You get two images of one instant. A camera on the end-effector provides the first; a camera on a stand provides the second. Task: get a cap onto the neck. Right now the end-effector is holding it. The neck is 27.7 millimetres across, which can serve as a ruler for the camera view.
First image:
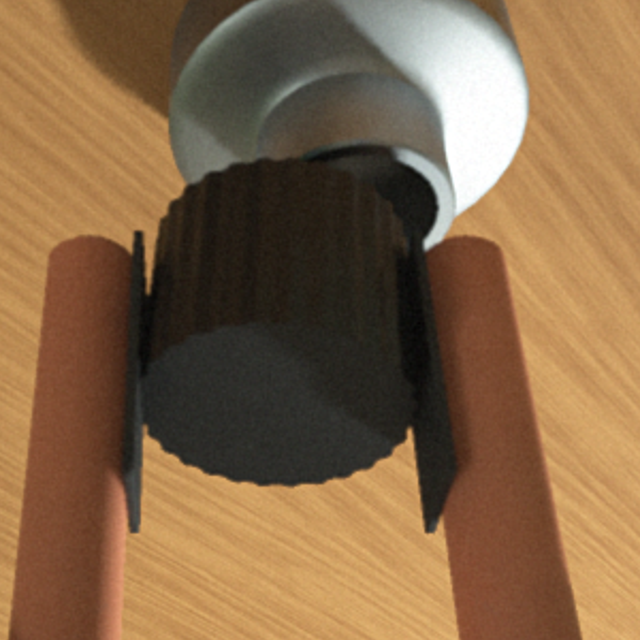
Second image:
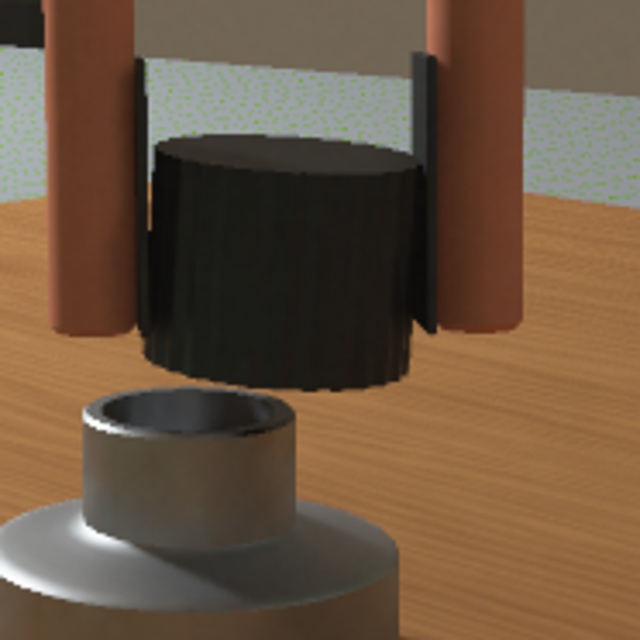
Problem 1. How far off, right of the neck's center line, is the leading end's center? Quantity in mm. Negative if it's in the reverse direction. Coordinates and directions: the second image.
11.1
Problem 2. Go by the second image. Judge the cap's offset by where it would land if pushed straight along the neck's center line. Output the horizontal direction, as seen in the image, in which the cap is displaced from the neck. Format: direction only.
right
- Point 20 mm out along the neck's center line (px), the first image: (371, 324)
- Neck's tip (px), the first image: (357, 215)
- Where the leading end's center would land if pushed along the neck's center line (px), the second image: (274, 407)
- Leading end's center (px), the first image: (280, 250)
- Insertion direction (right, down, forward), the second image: [0.03, 0.99, 0.17]
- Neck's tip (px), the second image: (188, 409)
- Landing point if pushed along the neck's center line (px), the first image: (278, 218)
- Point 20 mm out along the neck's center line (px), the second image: (187, 258)
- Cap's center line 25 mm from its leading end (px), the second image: (287, 170)
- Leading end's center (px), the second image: (274, 360)
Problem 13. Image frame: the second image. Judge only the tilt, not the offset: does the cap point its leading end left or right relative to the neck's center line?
Left
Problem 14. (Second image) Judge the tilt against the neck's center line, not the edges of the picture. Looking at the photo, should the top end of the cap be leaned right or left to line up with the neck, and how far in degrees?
Left, 3.8°
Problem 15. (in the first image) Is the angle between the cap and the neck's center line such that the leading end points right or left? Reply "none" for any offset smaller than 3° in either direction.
Right
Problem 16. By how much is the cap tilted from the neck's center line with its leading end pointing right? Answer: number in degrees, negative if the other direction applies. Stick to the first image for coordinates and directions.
3.8
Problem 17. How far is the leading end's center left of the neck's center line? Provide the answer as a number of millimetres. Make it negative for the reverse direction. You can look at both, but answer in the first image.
11.1
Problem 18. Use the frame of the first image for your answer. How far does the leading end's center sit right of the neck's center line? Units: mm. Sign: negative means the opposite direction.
-11.1
